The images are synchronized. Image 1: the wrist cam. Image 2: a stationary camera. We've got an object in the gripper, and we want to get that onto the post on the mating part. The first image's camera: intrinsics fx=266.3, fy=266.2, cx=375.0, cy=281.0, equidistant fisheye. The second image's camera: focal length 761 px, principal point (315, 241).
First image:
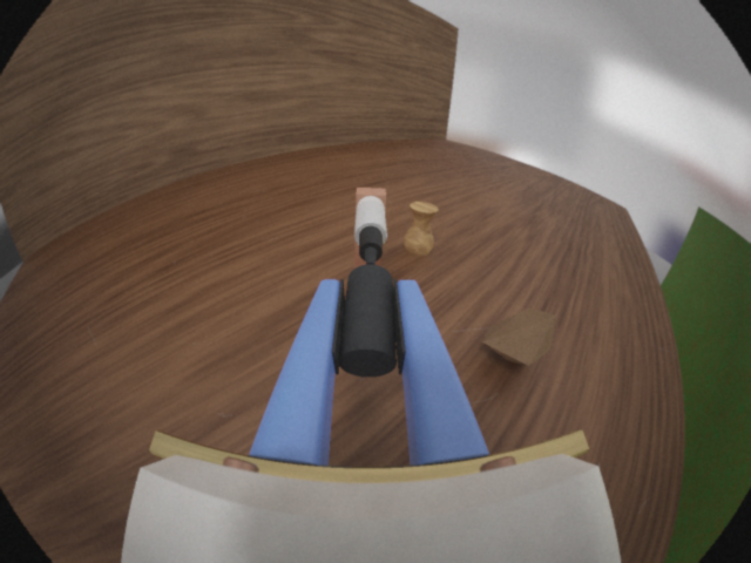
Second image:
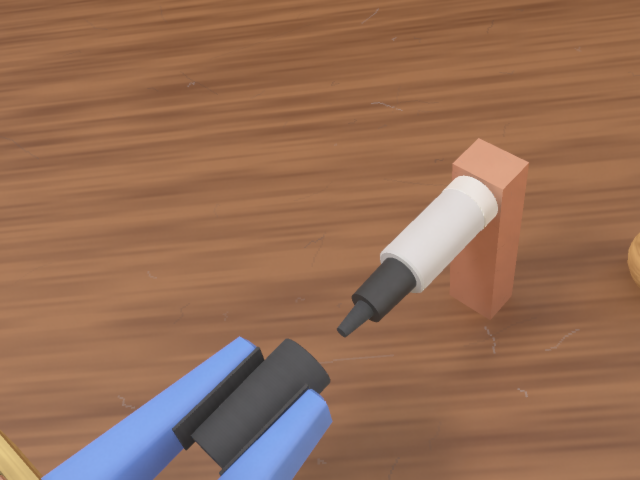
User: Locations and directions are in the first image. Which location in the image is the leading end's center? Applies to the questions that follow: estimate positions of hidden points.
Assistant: (370, 281)

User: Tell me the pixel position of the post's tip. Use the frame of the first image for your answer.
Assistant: (370, 265)

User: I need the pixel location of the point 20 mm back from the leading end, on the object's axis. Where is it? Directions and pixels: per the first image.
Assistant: (368, 325)

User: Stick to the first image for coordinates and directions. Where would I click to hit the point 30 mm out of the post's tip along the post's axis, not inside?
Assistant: (371, 320)

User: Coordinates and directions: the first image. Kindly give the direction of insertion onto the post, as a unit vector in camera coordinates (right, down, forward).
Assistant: [-0.02, -0.61, 0.79]

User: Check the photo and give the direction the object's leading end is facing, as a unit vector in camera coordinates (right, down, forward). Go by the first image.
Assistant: [0.01, -0.68, 0.73]

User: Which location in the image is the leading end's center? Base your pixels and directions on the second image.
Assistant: (308, 360)

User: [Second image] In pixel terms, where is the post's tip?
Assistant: (341, 332)

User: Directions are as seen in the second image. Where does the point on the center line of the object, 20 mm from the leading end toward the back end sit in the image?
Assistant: (253, 417)

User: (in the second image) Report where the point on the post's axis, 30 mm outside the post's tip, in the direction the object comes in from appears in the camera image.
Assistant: (262, 412)

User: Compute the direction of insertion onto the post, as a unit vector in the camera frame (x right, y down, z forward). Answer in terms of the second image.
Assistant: [0.68, -0.62, 0.40]

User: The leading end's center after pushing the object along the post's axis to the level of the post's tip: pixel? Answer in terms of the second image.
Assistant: (339, 328)

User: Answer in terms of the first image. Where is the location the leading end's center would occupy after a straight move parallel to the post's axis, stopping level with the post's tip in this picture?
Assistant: (370, 261)

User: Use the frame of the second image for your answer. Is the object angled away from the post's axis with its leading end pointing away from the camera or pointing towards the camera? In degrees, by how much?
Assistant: 5.4° towards

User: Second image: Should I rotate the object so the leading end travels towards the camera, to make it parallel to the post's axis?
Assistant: no

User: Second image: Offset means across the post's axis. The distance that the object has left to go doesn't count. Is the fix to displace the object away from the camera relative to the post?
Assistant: Yes

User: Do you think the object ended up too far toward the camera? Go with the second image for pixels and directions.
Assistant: Yes
